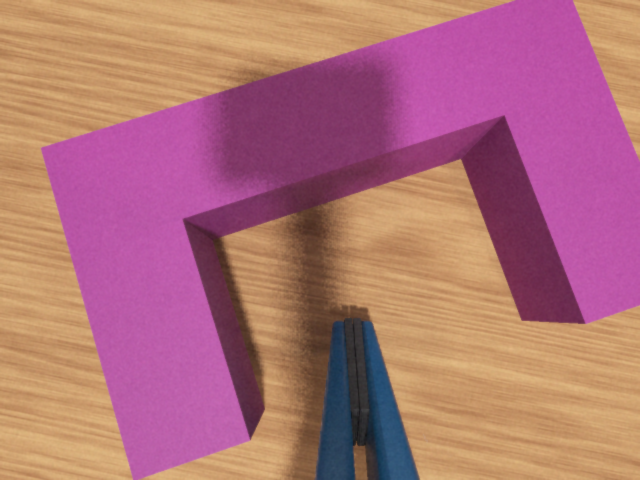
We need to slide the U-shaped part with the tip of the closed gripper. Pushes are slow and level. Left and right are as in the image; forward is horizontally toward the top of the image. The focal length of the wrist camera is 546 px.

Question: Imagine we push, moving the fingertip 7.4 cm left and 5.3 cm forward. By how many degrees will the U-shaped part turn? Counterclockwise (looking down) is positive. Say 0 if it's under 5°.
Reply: -41
